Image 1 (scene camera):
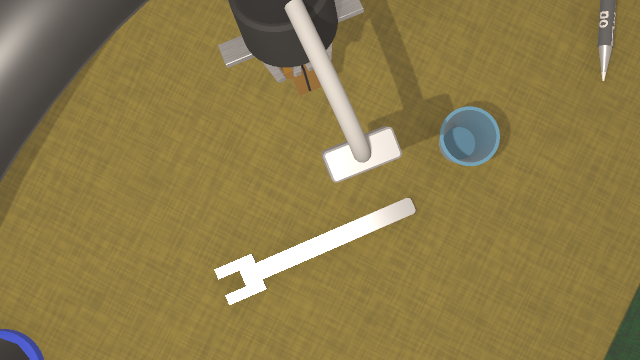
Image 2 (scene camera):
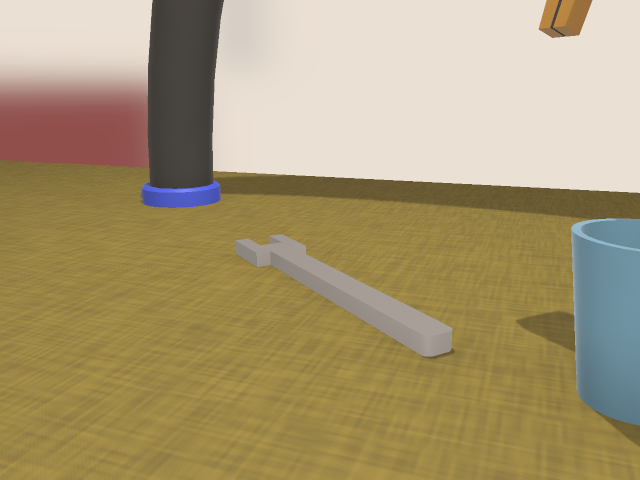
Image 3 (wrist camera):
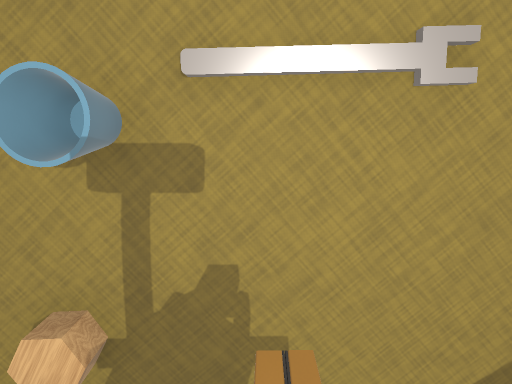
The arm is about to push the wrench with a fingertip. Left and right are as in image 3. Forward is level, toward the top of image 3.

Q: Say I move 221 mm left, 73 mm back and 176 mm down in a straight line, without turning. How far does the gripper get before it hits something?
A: About 222 mm
